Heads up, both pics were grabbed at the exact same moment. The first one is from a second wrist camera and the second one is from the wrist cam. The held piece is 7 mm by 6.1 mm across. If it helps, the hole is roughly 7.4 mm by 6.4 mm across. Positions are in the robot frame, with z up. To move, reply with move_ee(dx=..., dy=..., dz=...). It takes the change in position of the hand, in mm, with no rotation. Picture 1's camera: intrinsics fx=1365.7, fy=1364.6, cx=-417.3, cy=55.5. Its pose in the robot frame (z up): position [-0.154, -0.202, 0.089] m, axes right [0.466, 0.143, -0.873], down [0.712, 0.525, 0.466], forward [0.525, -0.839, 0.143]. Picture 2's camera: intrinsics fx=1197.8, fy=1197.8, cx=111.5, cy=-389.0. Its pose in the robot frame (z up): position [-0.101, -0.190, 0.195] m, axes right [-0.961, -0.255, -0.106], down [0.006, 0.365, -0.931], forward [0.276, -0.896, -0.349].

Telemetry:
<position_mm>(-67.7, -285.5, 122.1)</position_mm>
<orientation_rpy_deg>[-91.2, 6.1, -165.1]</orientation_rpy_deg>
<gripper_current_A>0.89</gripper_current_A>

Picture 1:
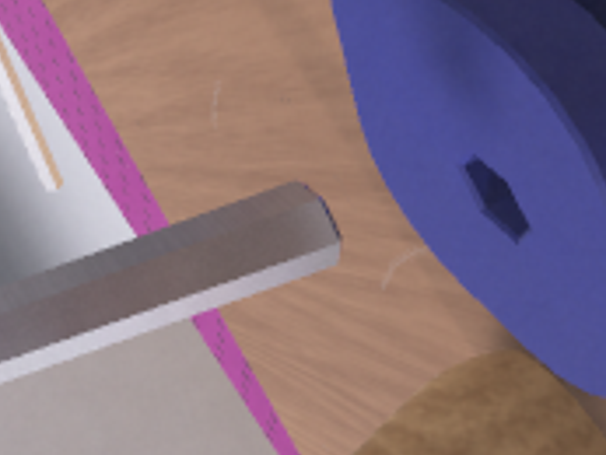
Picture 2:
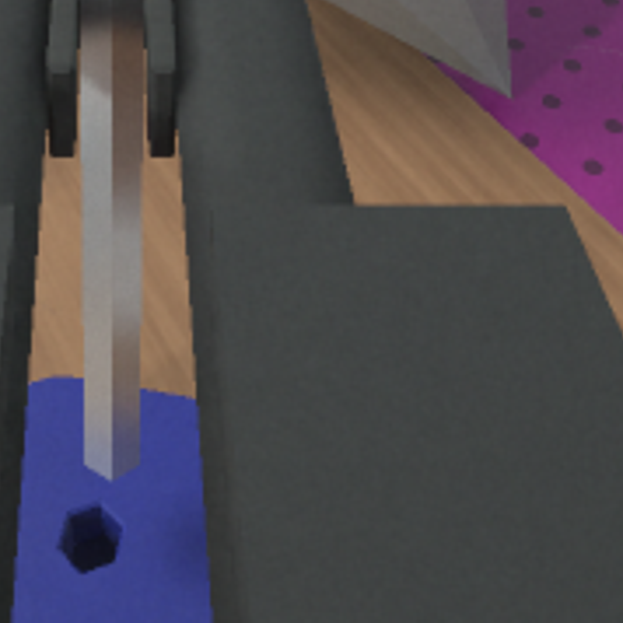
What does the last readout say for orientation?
[-91.2, 6.1, -165.1]
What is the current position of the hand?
(-67.7, -285.5, 122.1)
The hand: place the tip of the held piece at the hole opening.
move_ee(dx=3.1, dy=2.3, dz=-11.6)
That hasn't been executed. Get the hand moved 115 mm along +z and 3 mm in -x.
move_ee(dx=-3.0, dy=0.0, dz=115.0)
